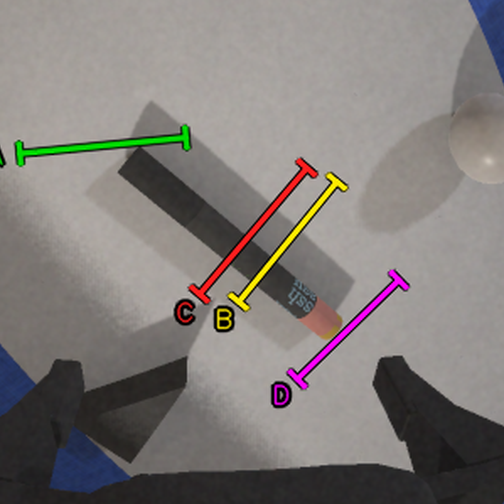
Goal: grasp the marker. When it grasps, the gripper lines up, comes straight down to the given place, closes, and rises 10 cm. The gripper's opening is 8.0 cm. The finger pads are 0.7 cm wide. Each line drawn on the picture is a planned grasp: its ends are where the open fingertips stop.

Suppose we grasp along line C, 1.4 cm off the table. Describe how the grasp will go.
It slips out as the fingers close.
